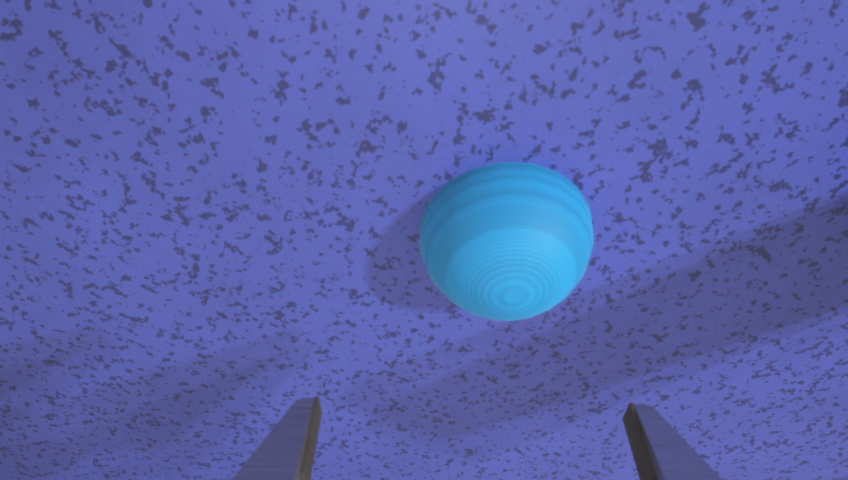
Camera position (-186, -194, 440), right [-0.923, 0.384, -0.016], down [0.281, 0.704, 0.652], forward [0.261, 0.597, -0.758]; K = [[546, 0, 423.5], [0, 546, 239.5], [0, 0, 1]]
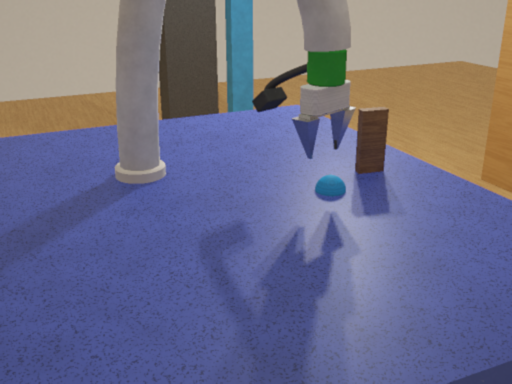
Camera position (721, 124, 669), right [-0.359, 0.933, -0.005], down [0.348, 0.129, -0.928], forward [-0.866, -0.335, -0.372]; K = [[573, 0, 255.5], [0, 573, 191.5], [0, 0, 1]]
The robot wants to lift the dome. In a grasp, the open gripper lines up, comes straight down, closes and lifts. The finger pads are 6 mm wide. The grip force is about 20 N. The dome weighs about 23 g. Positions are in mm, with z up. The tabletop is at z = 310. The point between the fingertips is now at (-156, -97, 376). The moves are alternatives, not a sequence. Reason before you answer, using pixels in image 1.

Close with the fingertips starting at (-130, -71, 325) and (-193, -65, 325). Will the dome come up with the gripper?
Open fingertips: (414, 325) and (618, 286)
Their height above the table: 15 mm
Way in: clear.
The fingers overlap it by 8 mm from their tips.
They meet a corner or a slope.
That's too steep for friction to hold.
Answer: No

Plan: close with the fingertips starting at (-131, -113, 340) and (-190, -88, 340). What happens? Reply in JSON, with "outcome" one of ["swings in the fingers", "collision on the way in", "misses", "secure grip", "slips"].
Open fingertips: (353, 267) and (604, 271)
Their height above the table: 30 mm
Way in: clear.
Between the pads: nothing. They close 5 mm short of it.
Answer: {"outcome": "misses"}

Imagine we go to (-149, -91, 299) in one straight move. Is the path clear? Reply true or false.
Path of the gripper's tip: (472, 407) to (447, 210)
Height above the table: 66 mm to -11 mm
After 46 mm, a finger hits the dome at (570, 277).
Answer: false
